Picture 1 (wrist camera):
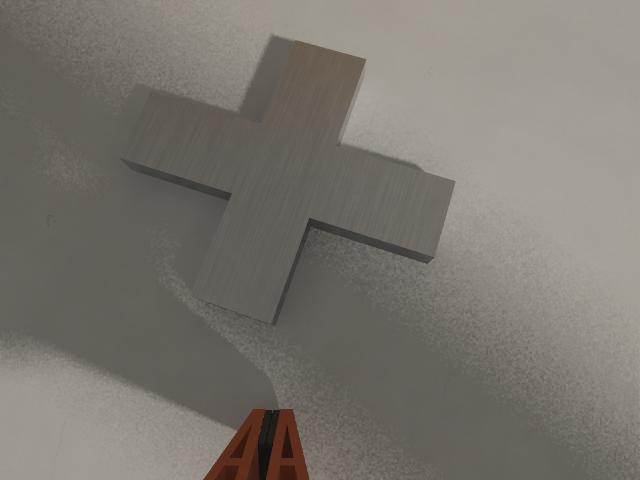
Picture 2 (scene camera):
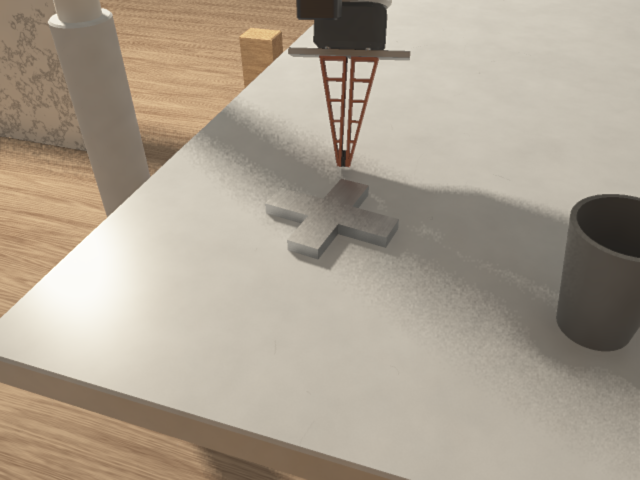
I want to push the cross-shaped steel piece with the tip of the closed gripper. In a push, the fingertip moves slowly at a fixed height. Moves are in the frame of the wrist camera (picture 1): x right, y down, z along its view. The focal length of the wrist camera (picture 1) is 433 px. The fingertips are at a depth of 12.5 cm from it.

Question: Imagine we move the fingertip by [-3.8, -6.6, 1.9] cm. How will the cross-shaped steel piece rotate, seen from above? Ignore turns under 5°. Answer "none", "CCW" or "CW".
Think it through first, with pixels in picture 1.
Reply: The push goes from [273, 427] to [165, 203].
In picture 1, it goes mostly up.
The center of mass is at [285, 175].
The push's line passes left of the center of mass.
Pushing up, left of the center of mass, turns it clockwise.
Answer: CW
